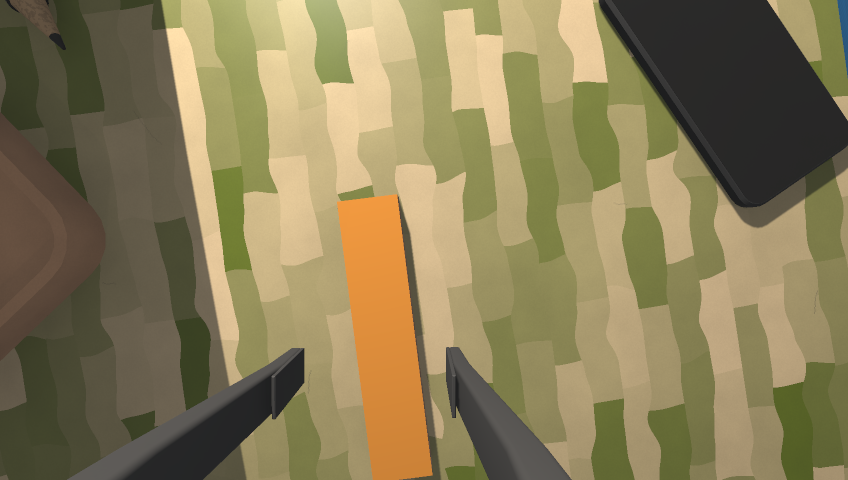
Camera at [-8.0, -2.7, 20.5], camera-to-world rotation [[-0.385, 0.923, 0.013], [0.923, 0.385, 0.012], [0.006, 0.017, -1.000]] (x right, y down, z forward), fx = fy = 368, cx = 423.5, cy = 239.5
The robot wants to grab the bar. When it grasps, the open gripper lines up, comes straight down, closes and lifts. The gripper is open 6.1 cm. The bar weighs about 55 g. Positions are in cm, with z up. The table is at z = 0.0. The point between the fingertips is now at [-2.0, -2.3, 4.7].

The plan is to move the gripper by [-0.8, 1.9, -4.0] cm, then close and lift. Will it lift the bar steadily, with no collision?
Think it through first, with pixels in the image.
Open fingertips: [367, 338] and [480, 338]
Their height above the table: 0.7 cm
Way in: a finger hits the bar at [363, 355].
Answer: No.

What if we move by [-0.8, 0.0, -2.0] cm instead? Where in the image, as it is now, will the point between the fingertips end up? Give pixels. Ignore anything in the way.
[386, 335]

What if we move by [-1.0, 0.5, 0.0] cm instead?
[396, 347]

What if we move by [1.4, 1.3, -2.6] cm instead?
[395, 380]

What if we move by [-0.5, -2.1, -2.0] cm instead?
[345, 324]
